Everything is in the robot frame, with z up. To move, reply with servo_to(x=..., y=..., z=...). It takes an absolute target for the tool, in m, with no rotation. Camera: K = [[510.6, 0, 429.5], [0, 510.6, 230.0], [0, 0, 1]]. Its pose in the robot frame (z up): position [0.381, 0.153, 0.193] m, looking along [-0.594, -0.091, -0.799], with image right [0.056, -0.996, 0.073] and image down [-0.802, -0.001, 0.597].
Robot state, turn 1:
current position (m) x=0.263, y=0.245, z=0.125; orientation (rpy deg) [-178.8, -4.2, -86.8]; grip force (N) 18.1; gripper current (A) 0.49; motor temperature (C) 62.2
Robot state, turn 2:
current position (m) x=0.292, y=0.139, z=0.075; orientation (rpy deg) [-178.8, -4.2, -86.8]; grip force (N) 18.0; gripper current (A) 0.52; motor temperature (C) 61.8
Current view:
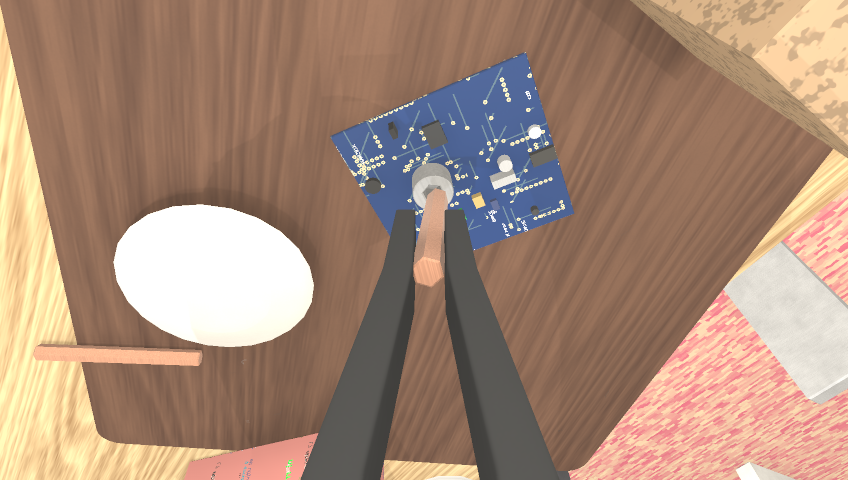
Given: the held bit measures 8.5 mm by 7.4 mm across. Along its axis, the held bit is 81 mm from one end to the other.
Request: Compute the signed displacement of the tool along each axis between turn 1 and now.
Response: x=0.029, y=-0.106, z=-0.050

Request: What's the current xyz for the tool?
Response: x=0.292, y=0.139, z=0.075

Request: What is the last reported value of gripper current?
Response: 0.52 A

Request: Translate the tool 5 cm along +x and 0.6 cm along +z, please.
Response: servo_to(x=0.342, y=0.139, z=0.081)

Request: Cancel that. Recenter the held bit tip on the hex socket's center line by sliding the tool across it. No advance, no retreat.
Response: servo_to(x=0.288, y=0.140, z=0.075)
